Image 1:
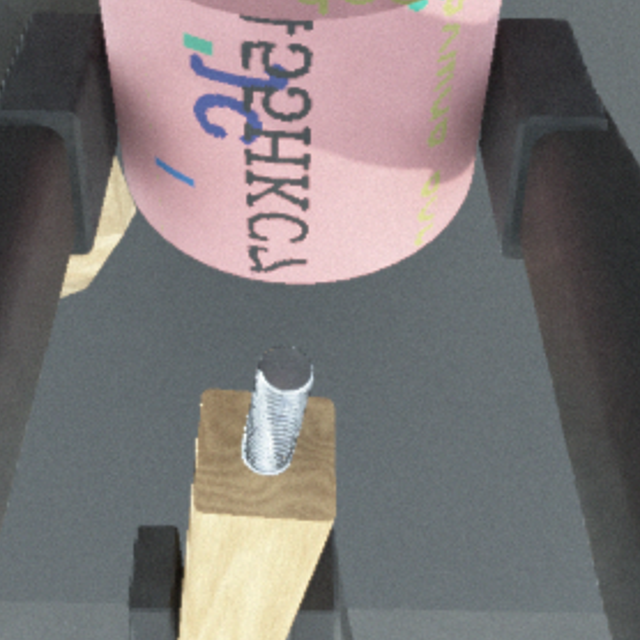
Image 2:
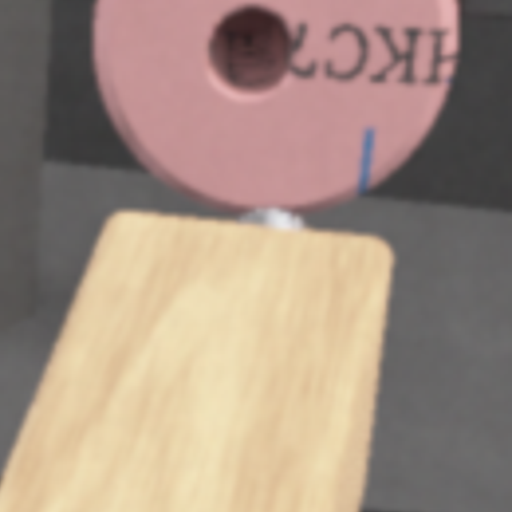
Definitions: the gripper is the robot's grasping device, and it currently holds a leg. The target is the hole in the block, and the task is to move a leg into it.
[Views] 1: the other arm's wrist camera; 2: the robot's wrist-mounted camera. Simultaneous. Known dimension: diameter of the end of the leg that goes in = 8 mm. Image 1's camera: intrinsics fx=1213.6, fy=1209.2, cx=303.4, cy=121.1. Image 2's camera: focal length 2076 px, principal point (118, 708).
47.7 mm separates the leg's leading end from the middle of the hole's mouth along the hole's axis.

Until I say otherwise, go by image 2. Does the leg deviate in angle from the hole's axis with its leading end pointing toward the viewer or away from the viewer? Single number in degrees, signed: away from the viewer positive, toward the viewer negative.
+1

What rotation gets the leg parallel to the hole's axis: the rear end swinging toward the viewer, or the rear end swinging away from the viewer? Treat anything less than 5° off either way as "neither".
neither

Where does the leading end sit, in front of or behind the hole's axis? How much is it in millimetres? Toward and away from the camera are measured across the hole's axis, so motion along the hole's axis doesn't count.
3.3 mm behind

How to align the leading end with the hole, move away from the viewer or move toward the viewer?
toward

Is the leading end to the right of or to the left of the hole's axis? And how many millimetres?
0.6 mm right

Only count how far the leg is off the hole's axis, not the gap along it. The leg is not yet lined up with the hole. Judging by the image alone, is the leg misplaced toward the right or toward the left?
Toward the right

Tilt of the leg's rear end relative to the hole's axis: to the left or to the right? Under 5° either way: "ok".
left

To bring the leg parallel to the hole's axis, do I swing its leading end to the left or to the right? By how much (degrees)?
7° left
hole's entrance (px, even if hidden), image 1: (276, 148)
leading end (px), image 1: (286, 368)
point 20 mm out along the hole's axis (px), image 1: (277, 262)
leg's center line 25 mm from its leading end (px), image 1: (265, 459)
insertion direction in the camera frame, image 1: [0.01, -0.70, -0.71]
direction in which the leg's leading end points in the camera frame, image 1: [0.14, -0.70, -0.70]
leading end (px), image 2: (269, 253)
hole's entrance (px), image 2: (250, 53)
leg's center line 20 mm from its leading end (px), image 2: (242, 344)
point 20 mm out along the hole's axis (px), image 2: (254, 113)
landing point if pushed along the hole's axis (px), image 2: (259, 84)
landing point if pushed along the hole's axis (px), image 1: (286, 127)

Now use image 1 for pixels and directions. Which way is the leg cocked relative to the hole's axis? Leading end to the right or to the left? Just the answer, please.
right
